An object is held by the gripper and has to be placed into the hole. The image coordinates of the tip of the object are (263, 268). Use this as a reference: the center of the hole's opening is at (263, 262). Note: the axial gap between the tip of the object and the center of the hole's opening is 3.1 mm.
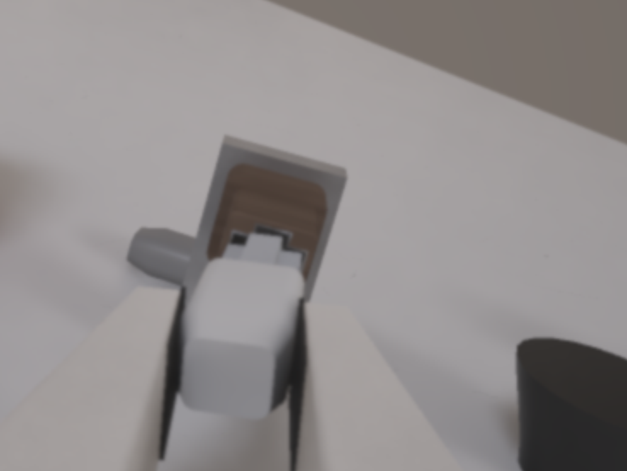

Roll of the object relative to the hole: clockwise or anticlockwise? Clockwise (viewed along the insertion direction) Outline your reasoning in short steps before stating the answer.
Across its leading end, its midline runs from (227, 263) to (299, 272)
Matched to the hole, that would run from (228, 257) to (298, 279)
So it's rolled about 10° anticlockwise
So: anticlockwise
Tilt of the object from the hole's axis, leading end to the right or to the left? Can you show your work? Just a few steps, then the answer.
Leading end at (263, 268)
30 mm back along its center line: (238, 342)
If it were straight, that would be at (256, 347)
The difference has a component of 17.7 px to the left
At about 7.71 px/mm, that's 17.7 / 7.71 = 2.3 mm
Its tail end leans asin(2.3 / 30) = 4° that way, so its leading end points to the right
So: right
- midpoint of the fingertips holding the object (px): (237, 343)
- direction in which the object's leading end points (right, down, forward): [0.15, -0.18, 0.97]
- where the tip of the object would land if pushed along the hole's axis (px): (263, 261)
